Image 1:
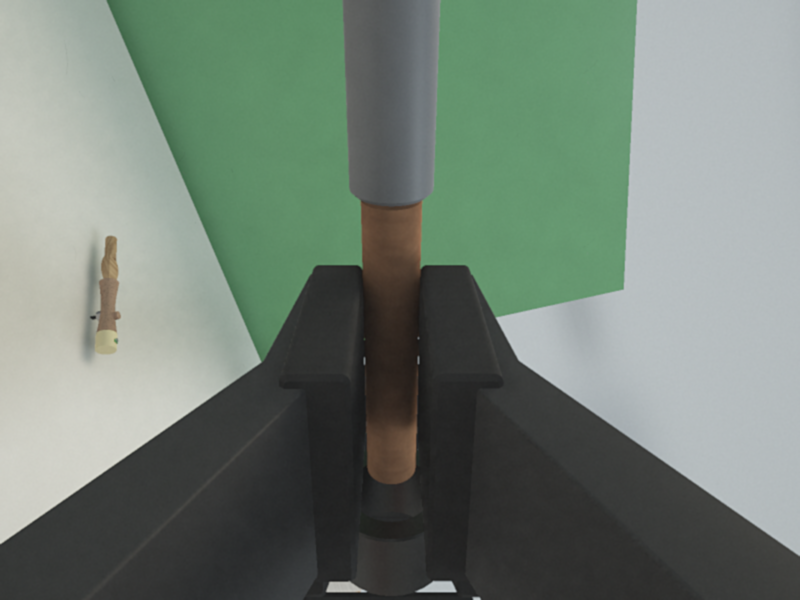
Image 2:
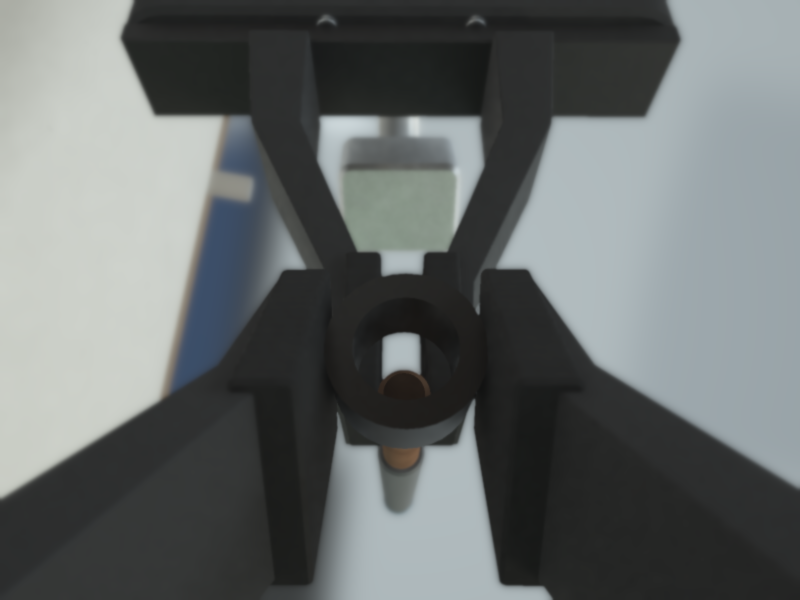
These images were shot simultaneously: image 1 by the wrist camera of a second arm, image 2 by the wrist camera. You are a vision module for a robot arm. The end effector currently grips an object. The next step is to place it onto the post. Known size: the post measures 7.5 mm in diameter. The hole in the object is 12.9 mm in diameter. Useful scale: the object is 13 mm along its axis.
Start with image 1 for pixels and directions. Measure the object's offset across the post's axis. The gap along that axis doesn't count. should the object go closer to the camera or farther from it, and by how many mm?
farther from the camera, 1.7 mm

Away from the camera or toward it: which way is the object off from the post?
toward
